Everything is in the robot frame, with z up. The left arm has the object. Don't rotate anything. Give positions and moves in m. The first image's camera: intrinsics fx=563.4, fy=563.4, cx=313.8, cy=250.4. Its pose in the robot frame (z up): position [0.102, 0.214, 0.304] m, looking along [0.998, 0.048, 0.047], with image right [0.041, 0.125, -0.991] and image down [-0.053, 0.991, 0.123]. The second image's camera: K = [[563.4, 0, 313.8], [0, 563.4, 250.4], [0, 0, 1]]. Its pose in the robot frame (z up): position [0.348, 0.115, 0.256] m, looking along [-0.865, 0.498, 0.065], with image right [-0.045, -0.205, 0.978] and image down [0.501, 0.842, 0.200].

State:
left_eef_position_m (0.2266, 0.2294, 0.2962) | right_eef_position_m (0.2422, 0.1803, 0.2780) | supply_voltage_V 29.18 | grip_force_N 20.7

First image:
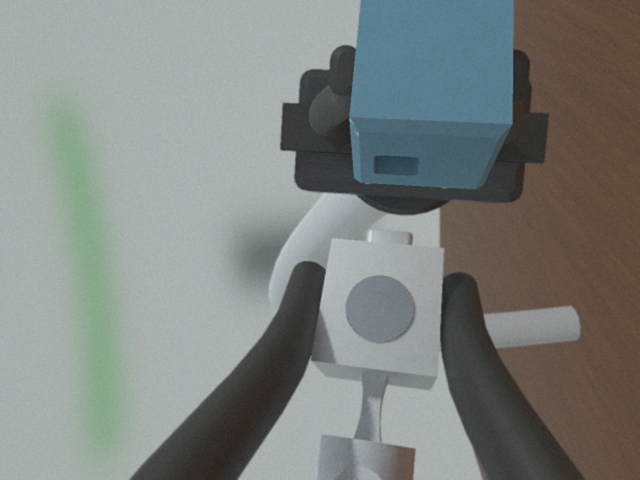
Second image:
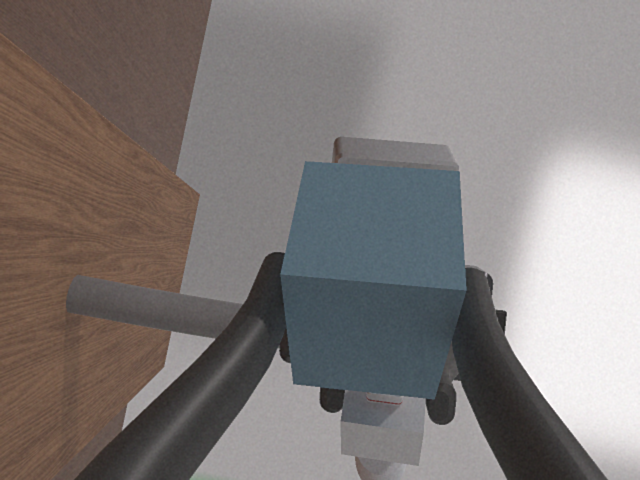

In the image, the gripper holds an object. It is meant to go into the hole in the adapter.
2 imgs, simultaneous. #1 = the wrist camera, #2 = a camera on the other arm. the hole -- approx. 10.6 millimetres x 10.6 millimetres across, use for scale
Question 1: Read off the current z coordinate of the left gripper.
0.2962 m
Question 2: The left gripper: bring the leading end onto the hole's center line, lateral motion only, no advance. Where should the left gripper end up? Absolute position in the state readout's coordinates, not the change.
(0.2284, 0.2301, 0.2959)
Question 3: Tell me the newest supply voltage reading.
29.18 V
